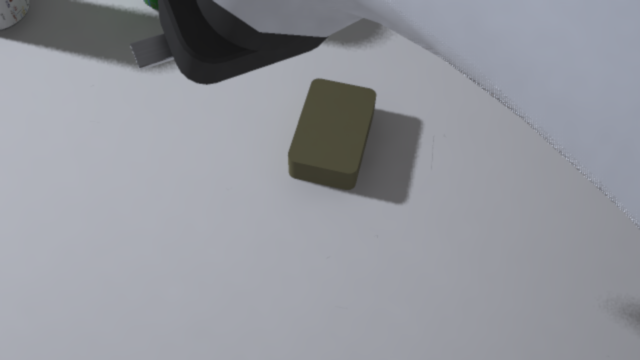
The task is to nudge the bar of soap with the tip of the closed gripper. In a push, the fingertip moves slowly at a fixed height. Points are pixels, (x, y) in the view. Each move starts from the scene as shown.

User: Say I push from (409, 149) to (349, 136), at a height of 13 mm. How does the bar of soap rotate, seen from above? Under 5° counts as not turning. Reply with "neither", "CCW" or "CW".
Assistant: neither

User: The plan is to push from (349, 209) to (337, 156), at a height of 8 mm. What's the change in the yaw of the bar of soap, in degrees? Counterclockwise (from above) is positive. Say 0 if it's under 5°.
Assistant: 0

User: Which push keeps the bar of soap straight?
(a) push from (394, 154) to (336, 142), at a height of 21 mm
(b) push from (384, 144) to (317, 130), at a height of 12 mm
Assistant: (b)
